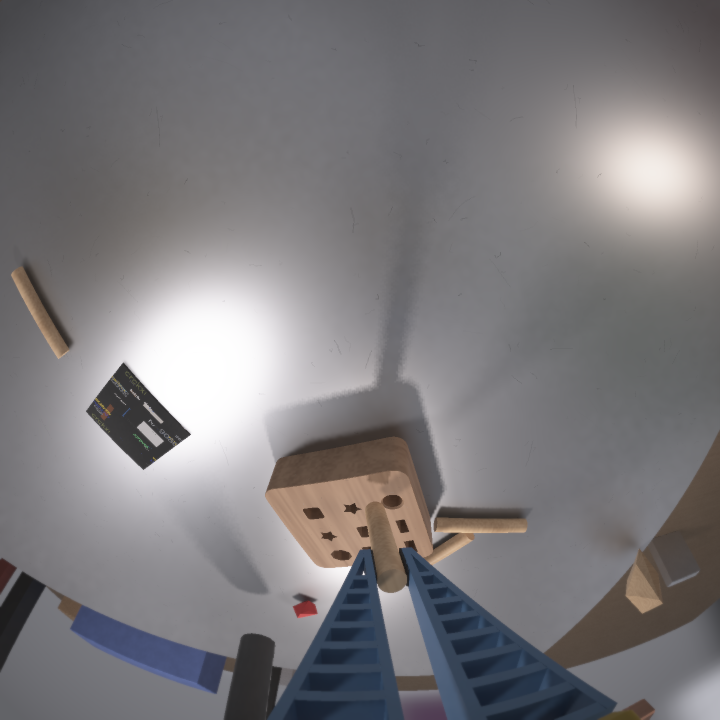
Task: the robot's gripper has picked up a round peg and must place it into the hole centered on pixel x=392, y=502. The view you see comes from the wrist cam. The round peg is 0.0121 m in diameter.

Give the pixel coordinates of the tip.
(374, 510)
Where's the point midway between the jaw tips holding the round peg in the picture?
(385, 555)
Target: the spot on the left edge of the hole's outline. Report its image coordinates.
(382, 502)
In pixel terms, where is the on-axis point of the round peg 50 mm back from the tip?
(384, 548)
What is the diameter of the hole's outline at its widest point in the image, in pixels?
20 px
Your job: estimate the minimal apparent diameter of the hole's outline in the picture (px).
12 px
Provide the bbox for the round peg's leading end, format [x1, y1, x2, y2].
[364, 501, 384, 519]
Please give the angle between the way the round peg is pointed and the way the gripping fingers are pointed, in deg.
0°
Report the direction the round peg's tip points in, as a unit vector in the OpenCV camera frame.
[-0.05, 0.03, 1.00]
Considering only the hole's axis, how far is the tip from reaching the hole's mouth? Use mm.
10.6 mm
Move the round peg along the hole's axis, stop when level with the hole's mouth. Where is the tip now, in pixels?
(375, 497)
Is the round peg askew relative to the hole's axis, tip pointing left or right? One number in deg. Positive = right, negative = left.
-7
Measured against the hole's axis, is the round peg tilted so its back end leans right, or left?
Right
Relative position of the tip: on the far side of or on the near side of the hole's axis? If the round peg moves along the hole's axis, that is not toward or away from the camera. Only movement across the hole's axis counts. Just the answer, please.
Near side
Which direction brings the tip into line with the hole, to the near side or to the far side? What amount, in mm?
Far side, 4.5 mm
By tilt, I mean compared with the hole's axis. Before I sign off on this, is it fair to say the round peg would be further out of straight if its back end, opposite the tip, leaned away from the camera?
No
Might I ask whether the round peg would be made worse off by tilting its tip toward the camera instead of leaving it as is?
No
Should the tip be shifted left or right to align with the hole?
Right
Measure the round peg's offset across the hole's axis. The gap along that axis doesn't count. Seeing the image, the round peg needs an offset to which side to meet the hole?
The right
